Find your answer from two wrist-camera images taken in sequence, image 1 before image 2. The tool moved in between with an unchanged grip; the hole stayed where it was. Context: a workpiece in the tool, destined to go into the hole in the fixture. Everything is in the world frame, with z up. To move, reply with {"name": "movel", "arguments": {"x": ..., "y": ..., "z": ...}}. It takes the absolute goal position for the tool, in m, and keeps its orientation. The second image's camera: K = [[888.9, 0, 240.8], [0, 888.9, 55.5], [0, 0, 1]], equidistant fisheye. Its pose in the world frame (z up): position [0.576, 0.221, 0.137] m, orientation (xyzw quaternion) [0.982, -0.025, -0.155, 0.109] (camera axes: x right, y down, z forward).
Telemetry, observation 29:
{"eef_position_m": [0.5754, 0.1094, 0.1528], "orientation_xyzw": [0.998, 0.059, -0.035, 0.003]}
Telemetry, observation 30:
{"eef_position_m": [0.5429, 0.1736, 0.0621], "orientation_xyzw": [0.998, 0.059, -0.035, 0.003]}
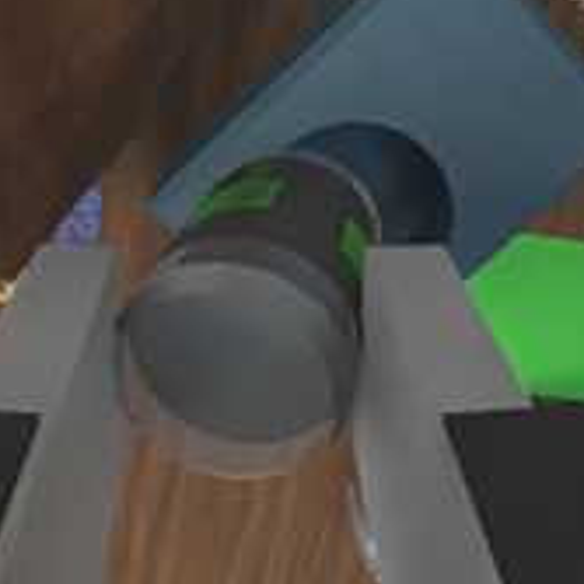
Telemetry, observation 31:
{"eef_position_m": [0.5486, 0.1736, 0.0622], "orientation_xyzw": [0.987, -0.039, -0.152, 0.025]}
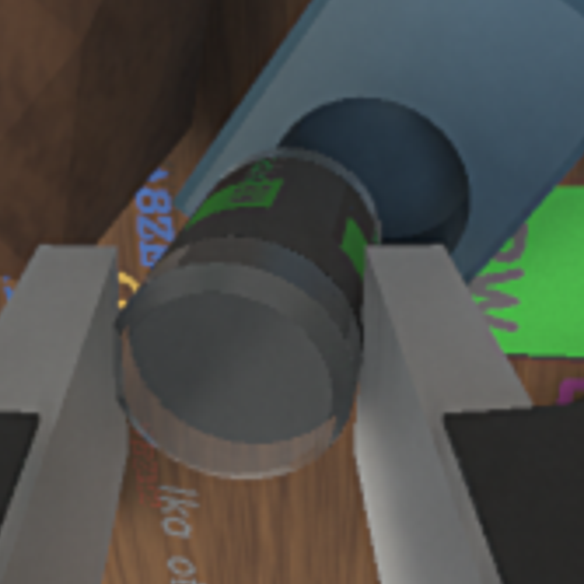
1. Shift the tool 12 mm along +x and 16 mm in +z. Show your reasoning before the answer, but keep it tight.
Now at [0.5486, 0.1736, 0.0622]
Move by [0.0120, 0.0000, 0.0160]
x: 0.5486 + 0.0120 = 0.5606
y: 0.1736 + 0.0000 = 0.1736
z: 0.0622 + 0.0160 = 0.0782
So: {"name": "movel", "arguments": {"x": 0.5606, "y": 0.1736, "z": 0.0782}}
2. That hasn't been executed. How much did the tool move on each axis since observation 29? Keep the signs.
[-0.0268, 0.0642, -0.0906]
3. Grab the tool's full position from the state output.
[0.5486, 0.1736, 0.0622]
